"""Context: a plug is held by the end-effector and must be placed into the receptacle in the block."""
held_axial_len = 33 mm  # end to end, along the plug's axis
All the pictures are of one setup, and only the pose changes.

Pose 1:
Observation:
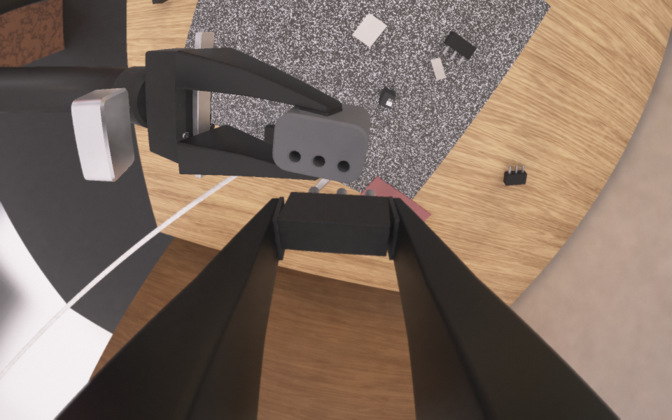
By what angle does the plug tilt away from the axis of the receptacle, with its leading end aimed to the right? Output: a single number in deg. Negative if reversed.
-1
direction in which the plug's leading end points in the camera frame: [0.11, -0.52, 0.85]
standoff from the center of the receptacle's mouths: 17 mm

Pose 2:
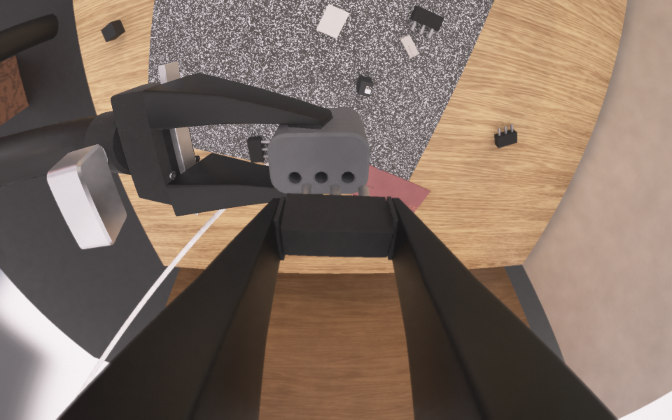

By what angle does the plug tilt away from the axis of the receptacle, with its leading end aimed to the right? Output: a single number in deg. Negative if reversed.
-1
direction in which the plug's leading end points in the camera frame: [-0.02, -0.64, 0.77]
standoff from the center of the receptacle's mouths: 9 mm

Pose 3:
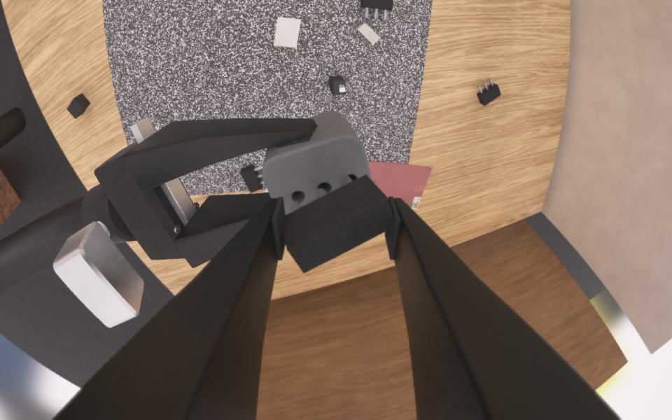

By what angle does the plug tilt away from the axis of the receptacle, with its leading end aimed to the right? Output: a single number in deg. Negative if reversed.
-9
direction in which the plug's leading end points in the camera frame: [-0.29, -0.50, 0.81]
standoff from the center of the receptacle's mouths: 2 mm

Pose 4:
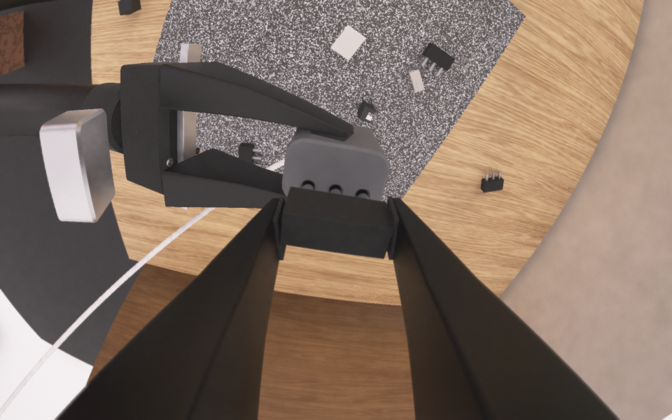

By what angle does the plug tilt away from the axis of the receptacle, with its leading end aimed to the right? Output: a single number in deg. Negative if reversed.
0
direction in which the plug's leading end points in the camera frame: [-0.01, -0.50, 0.87]
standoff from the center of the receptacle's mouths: 2 mm
